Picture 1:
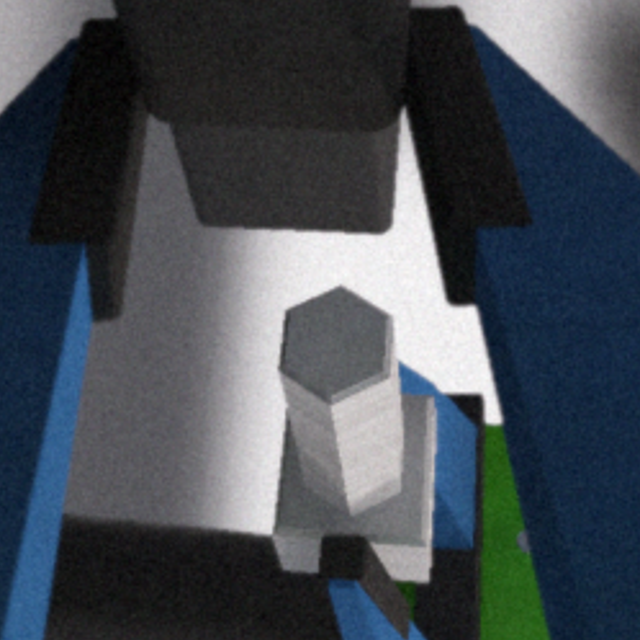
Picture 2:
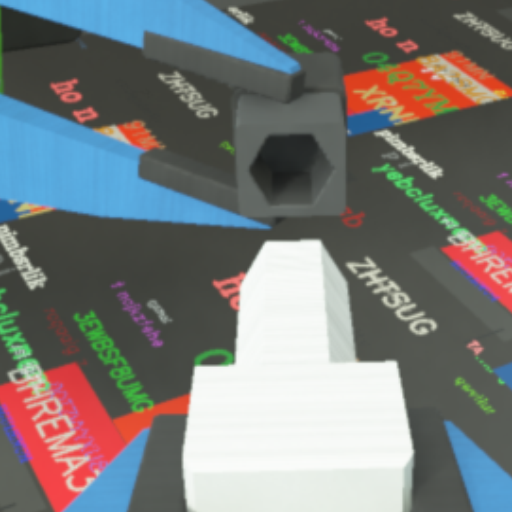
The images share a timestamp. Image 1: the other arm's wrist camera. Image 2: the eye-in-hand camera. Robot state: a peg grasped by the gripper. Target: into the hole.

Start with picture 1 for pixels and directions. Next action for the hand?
It's lined up and straight, so guide it straight in.
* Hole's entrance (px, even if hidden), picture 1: (304, 134)
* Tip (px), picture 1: (336, 340)
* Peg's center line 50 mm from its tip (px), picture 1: (356, 474)
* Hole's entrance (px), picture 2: (291, 171)
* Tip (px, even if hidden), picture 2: (293, 281)
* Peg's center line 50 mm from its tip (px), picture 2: (298, 469)
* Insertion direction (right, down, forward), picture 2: [-0.03, -0.51, 0.86]
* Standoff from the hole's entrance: 49.4 mm
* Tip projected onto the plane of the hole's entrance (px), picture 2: (291, 171)
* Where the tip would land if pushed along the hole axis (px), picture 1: (304, 134)
